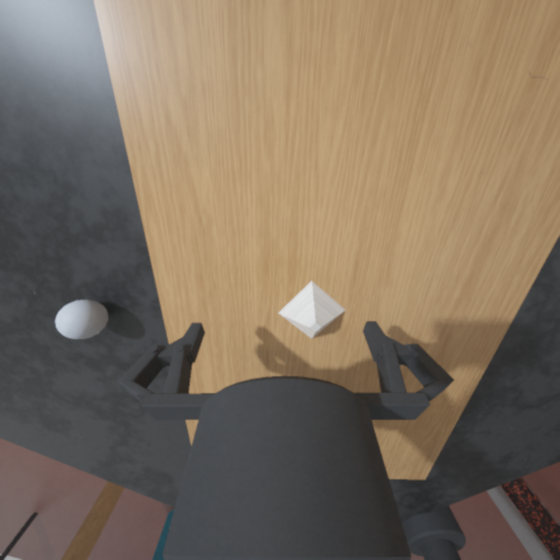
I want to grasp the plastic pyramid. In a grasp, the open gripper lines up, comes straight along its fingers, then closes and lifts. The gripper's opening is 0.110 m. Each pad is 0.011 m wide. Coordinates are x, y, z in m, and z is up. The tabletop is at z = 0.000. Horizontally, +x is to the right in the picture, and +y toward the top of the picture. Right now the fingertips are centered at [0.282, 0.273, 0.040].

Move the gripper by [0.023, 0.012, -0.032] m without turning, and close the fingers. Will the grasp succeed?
No

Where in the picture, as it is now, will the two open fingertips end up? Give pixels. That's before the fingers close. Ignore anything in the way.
[243, 291] and [381, 289]

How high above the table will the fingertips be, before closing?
0.008 m

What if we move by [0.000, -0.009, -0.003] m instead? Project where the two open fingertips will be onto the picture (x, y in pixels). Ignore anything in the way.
[206, 335] and [360, 333]

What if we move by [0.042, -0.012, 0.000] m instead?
[265, 342] and [422, 341]
